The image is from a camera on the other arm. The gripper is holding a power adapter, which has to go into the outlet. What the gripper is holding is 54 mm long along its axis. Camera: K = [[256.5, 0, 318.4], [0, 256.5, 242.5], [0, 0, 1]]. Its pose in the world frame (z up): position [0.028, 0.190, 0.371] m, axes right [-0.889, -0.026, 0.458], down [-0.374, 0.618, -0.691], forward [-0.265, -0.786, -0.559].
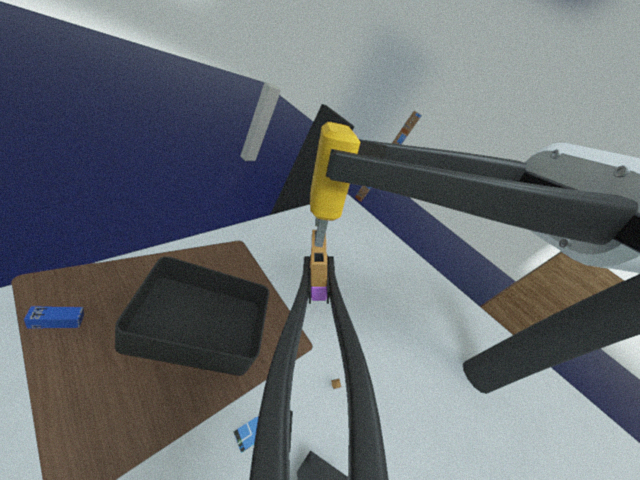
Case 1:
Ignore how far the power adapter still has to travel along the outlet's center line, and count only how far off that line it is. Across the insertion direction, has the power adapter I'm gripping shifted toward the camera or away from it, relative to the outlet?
It has shifted toward the camera.

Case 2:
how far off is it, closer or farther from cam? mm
closer, 5.2 mm

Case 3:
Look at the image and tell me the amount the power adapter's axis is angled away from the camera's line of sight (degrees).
62°

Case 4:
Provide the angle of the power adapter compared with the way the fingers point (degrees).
90°

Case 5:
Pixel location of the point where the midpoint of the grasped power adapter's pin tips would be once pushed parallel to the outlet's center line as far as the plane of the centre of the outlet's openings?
x=318, y=250

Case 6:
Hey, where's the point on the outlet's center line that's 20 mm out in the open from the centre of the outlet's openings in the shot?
x=318, y=215

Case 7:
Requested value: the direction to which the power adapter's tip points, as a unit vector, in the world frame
[-0.29, 0.13, -0.95]

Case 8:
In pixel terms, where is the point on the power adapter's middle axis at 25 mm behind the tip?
x=327, y=190

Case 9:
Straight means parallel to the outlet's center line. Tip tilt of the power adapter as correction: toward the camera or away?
As correction, the tip should be tilted 7° away from the camera.

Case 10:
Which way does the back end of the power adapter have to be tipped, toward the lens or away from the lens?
Toward the lens

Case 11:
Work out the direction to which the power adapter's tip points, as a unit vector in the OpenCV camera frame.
[-0.18, 0.85, 0.50]

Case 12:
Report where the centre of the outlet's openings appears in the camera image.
x=318, y=244

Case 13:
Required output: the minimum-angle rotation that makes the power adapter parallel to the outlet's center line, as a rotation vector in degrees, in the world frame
[-6, 10, 3]

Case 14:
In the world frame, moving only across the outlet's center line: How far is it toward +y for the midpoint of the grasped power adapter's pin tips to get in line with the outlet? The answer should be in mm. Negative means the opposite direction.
-5.2

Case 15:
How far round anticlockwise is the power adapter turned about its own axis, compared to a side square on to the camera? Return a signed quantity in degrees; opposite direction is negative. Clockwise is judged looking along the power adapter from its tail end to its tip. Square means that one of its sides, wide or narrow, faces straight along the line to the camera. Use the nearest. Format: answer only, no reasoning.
6

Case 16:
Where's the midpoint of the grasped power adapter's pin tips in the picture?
x=318, y=233

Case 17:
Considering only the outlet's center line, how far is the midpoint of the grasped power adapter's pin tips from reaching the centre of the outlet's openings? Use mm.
11.7 mm
